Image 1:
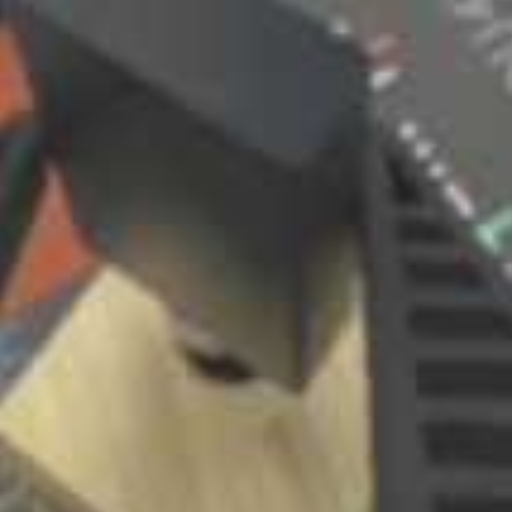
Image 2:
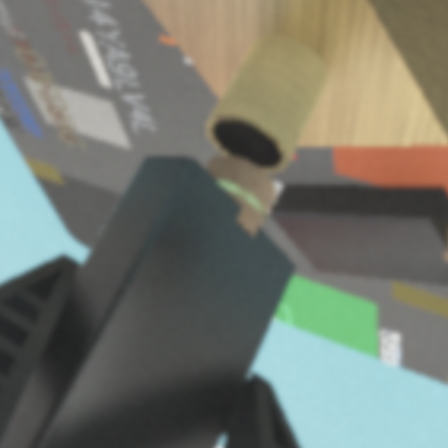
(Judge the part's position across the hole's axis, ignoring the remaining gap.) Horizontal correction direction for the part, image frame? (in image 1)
right
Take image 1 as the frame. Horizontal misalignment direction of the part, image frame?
left
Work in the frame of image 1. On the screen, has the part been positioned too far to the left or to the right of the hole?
It has been positioned too far to the left.
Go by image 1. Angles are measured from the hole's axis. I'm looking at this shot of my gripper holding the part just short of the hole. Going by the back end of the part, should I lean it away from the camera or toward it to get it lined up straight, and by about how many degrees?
Toward the camera, 3°
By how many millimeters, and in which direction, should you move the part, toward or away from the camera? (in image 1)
2.6 mm toward the camera
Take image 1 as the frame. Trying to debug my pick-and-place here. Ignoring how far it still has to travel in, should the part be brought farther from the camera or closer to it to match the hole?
Closer
